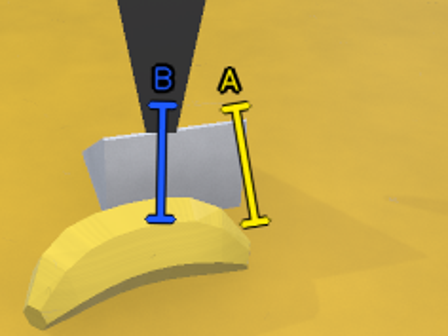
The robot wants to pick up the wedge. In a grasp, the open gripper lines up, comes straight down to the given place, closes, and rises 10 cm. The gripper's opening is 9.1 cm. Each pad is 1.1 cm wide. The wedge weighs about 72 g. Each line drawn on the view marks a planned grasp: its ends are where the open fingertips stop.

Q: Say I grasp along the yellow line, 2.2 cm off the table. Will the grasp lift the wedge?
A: No
